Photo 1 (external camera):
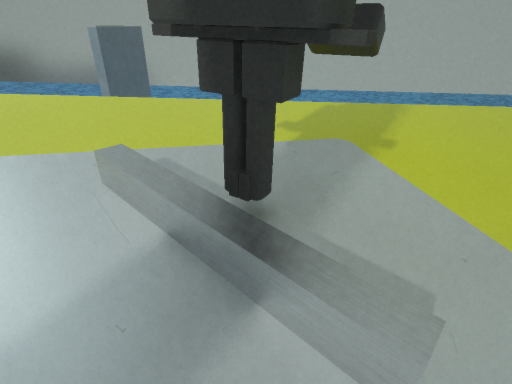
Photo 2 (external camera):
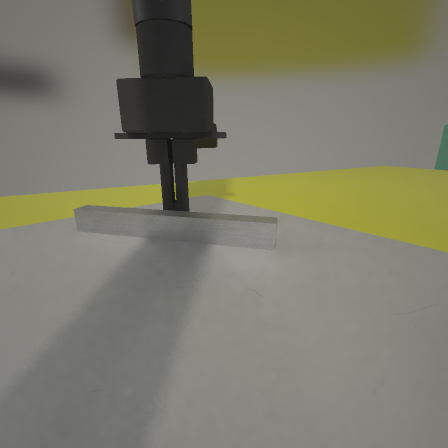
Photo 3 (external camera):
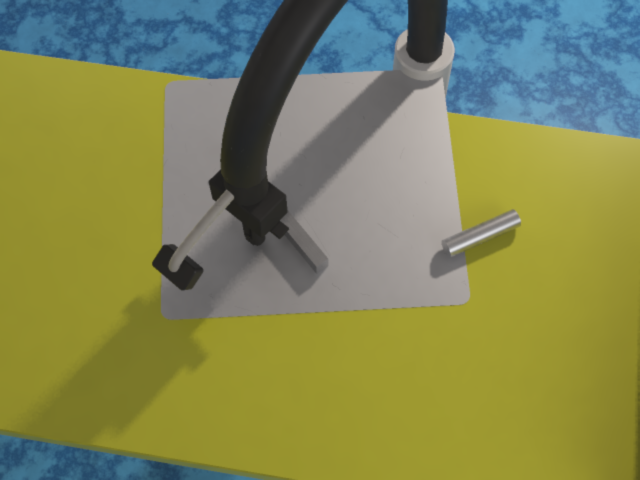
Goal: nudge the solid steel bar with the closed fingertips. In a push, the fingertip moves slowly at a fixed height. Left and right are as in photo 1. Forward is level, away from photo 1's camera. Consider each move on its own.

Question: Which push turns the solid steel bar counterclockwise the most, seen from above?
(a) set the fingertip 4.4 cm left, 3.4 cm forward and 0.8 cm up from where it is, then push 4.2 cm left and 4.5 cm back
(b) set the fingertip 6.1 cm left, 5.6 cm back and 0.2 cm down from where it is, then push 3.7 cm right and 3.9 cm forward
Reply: (a)

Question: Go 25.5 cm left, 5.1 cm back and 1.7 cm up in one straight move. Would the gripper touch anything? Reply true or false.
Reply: true

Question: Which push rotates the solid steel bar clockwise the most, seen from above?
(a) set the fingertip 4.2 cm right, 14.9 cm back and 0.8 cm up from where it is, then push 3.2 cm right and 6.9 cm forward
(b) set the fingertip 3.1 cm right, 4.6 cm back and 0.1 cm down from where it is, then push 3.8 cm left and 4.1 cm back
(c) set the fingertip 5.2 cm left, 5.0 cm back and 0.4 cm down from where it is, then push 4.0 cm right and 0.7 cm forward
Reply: (b)

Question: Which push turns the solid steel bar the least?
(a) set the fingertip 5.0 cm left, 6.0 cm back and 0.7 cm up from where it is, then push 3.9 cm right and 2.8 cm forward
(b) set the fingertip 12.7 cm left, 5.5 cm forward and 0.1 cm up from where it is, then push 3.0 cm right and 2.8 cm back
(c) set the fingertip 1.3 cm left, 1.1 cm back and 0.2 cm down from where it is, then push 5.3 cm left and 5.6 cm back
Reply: (b)

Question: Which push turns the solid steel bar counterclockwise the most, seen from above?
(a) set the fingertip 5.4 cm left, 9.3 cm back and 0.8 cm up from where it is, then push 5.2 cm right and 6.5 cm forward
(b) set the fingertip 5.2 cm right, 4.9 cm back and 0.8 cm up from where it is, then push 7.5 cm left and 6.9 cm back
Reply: (a)

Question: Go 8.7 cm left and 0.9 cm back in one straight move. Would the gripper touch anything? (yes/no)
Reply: yes
